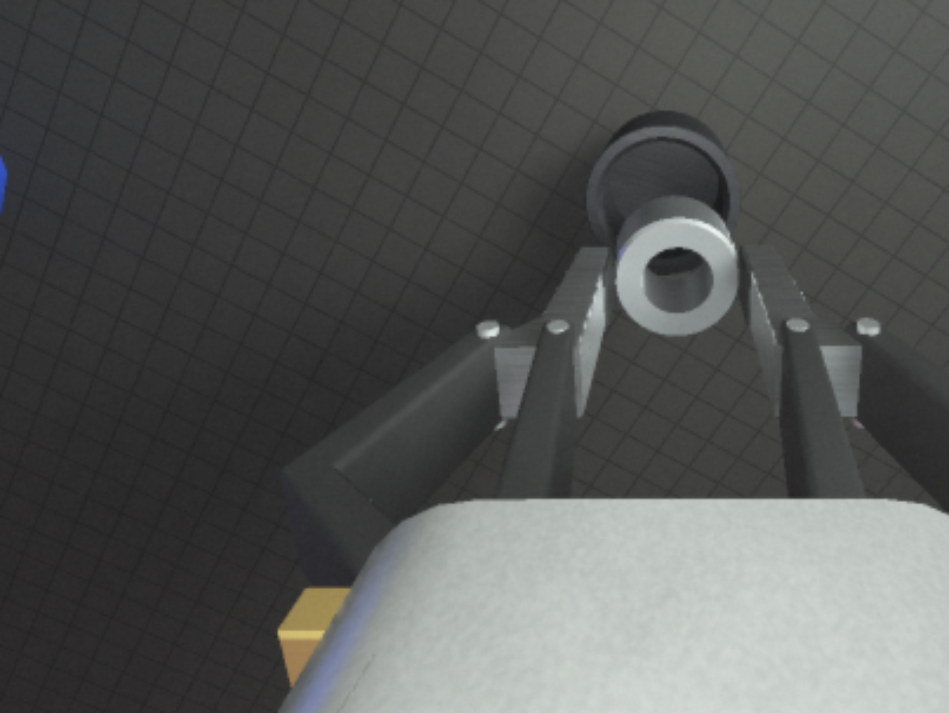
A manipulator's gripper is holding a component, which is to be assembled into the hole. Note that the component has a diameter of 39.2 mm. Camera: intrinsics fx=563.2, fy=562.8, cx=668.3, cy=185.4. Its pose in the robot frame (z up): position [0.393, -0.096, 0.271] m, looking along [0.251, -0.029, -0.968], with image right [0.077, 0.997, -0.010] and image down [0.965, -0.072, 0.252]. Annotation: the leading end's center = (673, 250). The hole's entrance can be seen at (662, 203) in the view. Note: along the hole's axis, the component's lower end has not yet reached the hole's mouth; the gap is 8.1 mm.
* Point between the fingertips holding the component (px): (676, 272)
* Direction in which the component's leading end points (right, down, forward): [-0.04, -0.26, 0.96]
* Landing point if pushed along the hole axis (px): (673, 242)

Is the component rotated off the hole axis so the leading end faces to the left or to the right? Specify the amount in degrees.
Left, 3°

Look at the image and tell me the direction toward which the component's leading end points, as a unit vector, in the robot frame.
[-0.01, -0.05, -1.00]

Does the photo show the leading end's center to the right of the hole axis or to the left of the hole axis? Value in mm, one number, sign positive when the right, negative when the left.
4.3

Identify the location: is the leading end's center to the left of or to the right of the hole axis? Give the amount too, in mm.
Right, 4.3 mm

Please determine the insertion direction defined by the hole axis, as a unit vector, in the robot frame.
[0.00, 0.00, -1.00]

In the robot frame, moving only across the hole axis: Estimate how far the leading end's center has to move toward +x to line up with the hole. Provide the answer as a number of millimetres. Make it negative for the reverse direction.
-14.9

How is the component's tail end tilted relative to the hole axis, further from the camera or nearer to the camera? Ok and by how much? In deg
Further, 1°

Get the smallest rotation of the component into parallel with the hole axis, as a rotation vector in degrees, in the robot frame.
[3, -1, 0]

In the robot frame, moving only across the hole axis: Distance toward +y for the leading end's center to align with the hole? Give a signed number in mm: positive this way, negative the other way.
-2.7

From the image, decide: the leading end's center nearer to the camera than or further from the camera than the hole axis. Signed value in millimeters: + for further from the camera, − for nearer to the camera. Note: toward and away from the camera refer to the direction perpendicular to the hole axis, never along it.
14.5

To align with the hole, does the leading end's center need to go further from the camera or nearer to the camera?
Nearer
